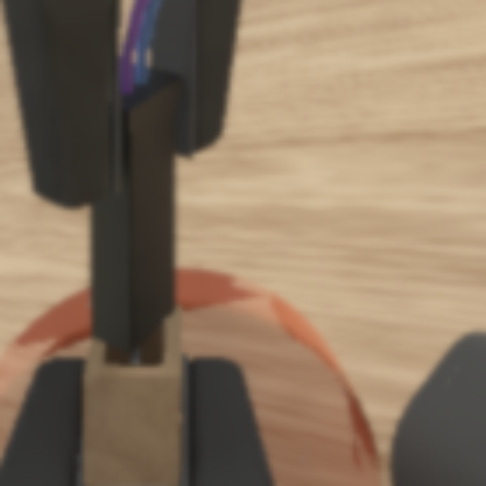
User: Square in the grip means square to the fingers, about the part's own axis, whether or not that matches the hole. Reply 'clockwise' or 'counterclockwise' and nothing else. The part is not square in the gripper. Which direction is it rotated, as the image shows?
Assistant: counterclockwise
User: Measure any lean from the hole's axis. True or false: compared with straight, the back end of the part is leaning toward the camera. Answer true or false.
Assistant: true
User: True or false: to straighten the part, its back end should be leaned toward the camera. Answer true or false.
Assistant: false
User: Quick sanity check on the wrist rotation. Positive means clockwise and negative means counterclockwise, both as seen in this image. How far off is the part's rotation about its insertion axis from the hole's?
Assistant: 29°
